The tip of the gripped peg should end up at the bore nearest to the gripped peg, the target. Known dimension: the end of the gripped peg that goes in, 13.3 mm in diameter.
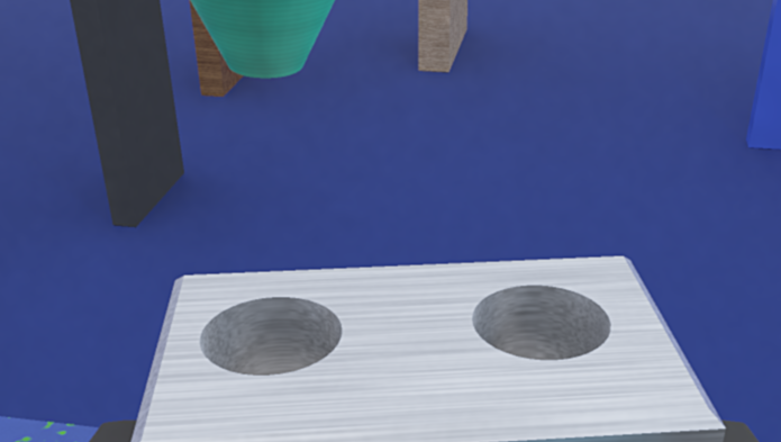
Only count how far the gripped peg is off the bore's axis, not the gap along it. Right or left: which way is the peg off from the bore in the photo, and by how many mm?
Right, 1.6 mm

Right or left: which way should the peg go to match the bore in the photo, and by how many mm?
Left, 1.6 mm

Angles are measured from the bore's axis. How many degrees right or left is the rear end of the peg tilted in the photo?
2° right.

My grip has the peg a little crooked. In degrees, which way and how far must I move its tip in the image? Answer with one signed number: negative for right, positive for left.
-2°

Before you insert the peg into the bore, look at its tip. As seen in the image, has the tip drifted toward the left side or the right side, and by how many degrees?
The left side, 2 degrees

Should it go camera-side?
No.

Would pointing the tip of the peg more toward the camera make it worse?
No

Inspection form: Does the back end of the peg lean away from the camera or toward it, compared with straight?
The back end leans 3° toward the camera.

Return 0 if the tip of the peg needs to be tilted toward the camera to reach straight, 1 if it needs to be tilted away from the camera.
0
